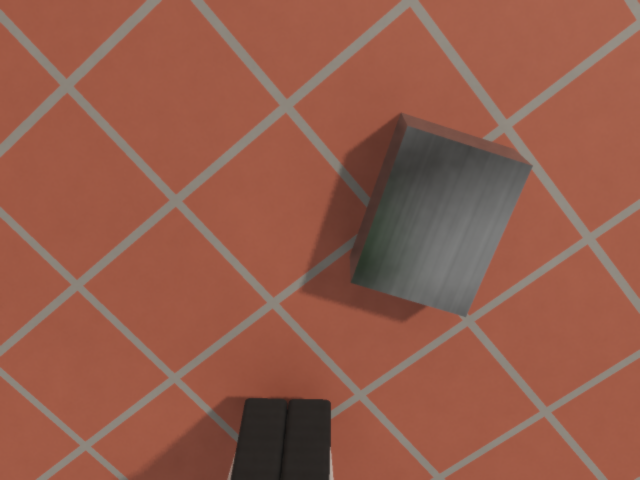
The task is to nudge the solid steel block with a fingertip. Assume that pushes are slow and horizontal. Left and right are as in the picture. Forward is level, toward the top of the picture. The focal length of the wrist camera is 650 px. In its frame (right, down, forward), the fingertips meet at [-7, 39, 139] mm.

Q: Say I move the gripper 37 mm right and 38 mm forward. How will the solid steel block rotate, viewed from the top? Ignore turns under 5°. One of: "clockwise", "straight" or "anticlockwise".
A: anticlockwise
